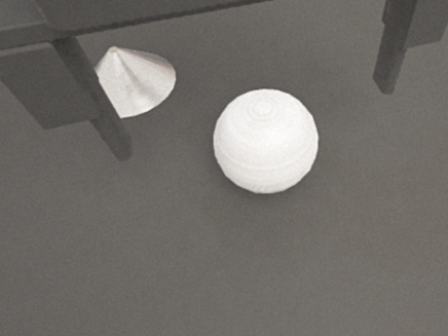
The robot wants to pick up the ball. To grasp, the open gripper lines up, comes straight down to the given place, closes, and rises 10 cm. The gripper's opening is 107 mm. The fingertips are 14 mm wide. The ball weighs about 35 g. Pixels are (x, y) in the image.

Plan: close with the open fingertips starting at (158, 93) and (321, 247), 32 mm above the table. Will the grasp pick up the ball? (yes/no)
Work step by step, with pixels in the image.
Way in: clear.
The fingers overlap it by 11 mm from their tips.
They meet a corner or a slope.
That's too steep for friction to hold.
Answer: no
